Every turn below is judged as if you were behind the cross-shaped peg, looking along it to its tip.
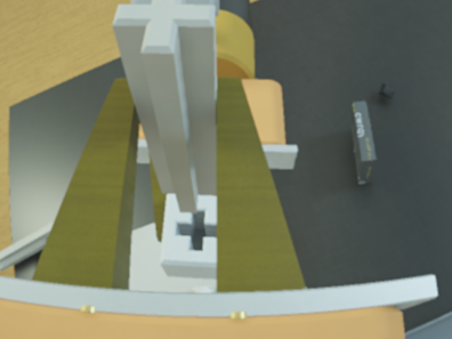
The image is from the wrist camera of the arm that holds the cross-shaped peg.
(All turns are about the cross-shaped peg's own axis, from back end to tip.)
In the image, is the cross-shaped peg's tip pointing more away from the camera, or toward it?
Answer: away
